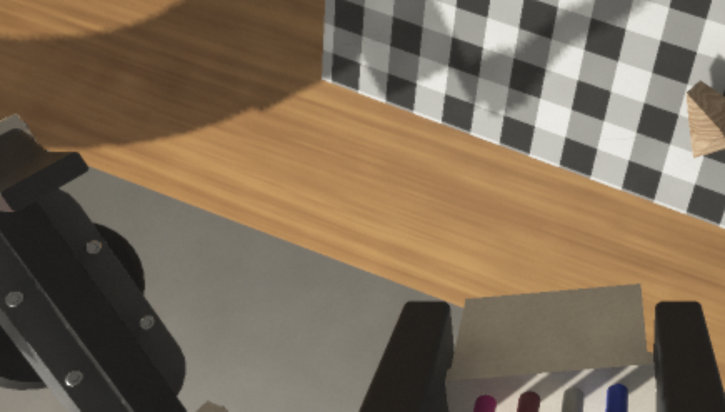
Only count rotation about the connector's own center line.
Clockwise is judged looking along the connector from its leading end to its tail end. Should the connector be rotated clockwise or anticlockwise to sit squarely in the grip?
Anticlockwise

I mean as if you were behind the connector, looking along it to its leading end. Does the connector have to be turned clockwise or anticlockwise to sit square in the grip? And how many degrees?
Clockwise, 6°

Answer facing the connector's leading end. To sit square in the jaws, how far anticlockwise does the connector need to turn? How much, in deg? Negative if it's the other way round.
+6

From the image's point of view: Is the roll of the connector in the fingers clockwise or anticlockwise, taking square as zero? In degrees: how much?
Anticlockwise, 6°
